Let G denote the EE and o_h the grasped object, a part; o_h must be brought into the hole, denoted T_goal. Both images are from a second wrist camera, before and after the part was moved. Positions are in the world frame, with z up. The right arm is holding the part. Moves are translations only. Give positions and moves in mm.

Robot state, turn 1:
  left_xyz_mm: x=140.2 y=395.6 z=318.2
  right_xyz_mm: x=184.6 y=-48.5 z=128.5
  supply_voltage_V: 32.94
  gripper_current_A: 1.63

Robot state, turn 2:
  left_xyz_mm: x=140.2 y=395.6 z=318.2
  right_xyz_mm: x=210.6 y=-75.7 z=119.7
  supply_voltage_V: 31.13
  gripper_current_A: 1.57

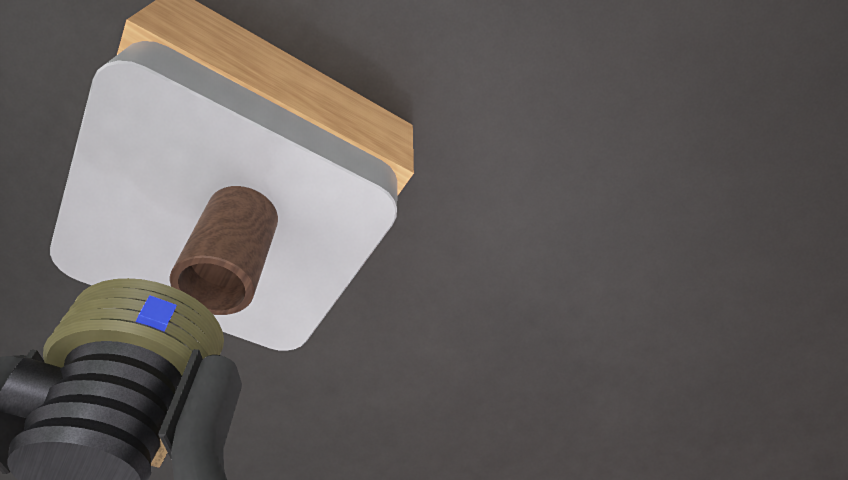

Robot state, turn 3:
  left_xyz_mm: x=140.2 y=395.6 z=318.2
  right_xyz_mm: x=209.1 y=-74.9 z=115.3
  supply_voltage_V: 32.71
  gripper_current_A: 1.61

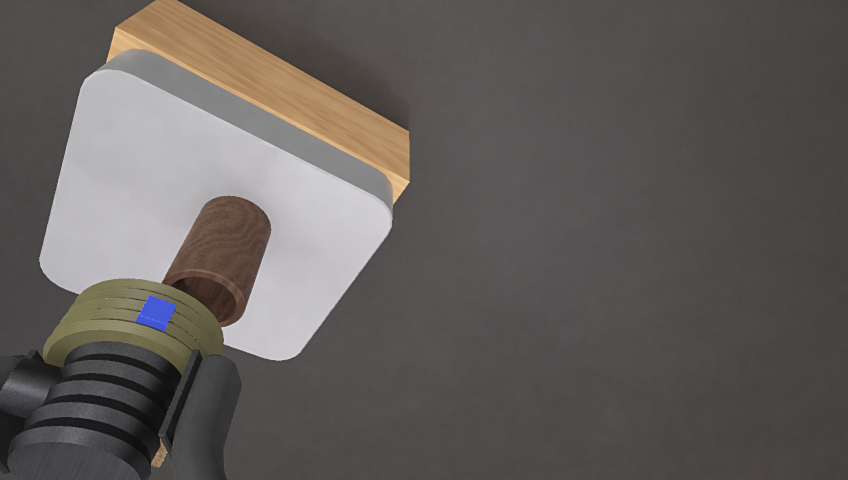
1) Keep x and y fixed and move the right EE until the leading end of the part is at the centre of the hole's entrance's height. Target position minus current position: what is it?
x=0.0 y=0.0 z=-1.2

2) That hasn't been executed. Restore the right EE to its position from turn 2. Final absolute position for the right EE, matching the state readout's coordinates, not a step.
x=210.6 y=-75.7 z=119.7
